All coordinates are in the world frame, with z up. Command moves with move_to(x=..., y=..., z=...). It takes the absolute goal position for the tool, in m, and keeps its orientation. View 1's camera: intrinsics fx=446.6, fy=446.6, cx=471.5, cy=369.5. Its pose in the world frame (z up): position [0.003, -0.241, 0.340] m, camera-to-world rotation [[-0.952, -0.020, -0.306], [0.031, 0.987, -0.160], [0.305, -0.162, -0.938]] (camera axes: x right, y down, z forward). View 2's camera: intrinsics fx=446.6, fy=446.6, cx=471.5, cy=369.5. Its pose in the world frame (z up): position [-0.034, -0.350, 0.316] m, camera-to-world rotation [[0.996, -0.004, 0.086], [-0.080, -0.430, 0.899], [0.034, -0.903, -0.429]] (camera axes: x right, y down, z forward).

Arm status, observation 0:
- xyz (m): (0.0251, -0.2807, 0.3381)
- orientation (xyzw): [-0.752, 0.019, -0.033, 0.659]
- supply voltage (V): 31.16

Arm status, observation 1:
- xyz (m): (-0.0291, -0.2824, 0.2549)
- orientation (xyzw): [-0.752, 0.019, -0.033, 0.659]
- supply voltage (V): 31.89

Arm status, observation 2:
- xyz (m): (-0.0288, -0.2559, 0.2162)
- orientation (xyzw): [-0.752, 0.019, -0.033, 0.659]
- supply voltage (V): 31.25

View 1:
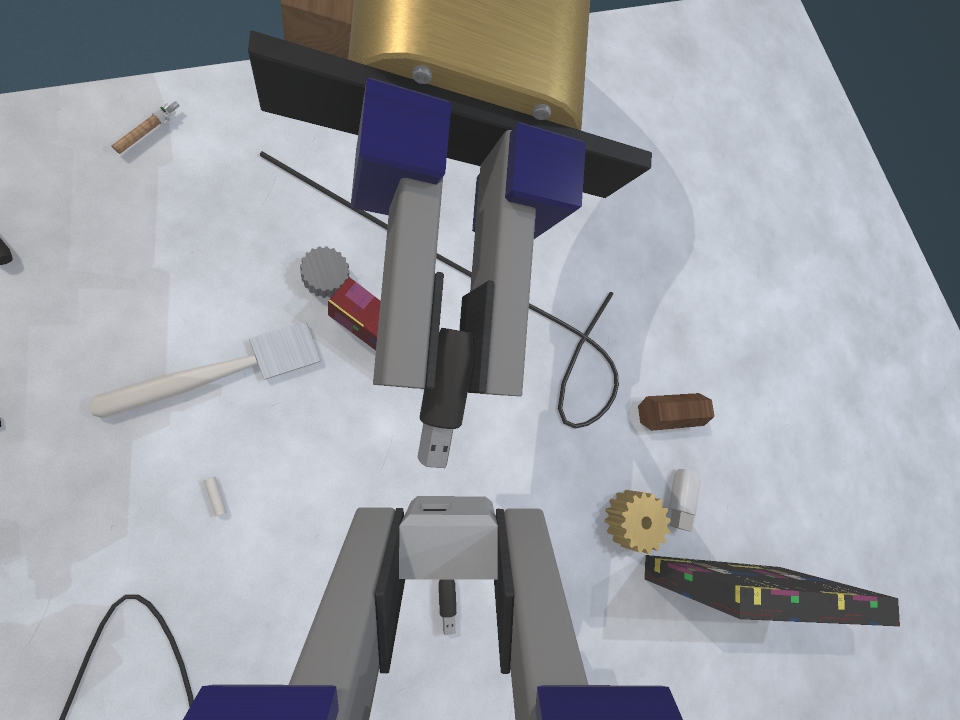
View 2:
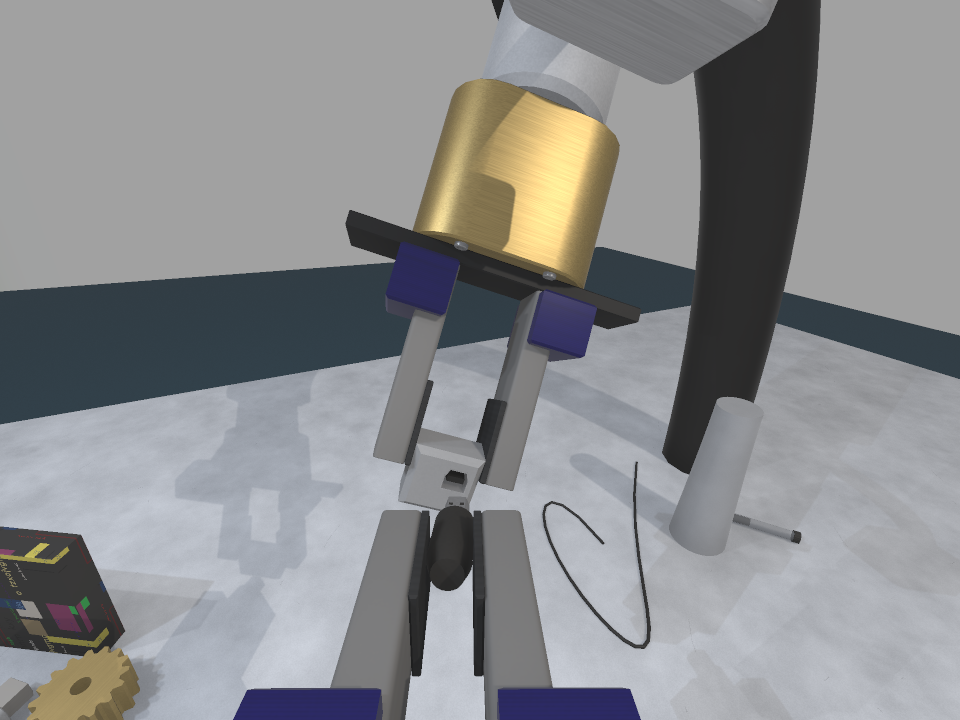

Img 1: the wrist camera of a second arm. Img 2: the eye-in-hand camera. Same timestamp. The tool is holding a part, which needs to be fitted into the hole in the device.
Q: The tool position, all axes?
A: (-0.0288, -0.2559, 0.2162)
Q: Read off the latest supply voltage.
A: 31.25 V
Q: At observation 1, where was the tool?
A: (-0.0291, -0.2824, 0.2549)
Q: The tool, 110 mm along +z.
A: move_to(x=-0.0288, y=-0.2559, z=0.3262)
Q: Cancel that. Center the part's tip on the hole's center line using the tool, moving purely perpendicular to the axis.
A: move_to(x=-0.0289, y=-0.2556, z=0.2186)
